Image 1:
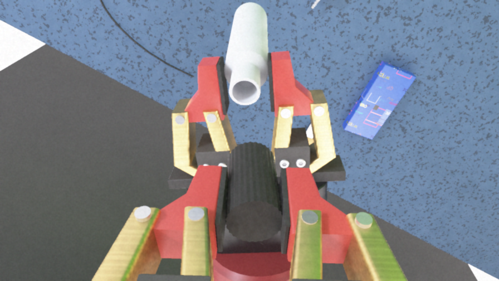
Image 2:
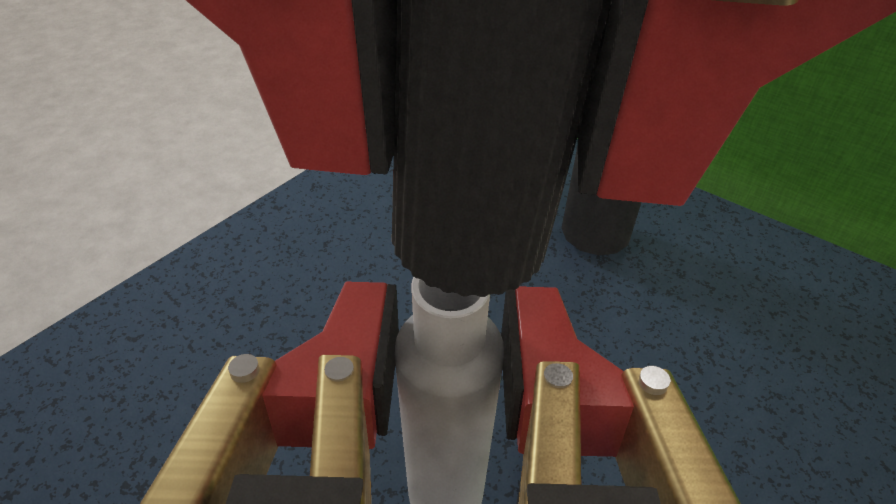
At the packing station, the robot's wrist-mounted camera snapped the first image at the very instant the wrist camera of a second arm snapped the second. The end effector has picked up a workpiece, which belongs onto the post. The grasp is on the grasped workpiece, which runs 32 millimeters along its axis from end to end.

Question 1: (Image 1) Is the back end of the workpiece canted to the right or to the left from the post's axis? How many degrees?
3 degrees right

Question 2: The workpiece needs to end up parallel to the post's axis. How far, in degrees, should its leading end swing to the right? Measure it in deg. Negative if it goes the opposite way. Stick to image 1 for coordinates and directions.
+3

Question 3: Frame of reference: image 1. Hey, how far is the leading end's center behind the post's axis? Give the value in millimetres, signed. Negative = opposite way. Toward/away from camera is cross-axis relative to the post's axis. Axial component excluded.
+14.5

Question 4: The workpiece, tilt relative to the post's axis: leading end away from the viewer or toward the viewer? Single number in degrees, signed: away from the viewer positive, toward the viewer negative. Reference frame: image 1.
+5

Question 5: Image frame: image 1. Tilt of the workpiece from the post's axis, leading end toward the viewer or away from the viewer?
away

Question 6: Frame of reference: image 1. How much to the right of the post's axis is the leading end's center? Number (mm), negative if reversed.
+4.2
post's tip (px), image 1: [244, 92]
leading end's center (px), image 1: [251, 161]
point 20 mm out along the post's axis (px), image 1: [242, 118]
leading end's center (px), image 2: [468, 239]
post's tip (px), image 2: [451, 284]
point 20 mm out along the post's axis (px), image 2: [453, 197]
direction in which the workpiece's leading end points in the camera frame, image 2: [-0.08, 0.72, 0.69]
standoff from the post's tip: 27.5 mm
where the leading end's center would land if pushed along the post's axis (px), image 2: [462, 362]
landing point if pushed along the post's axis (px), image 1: [252, 120]
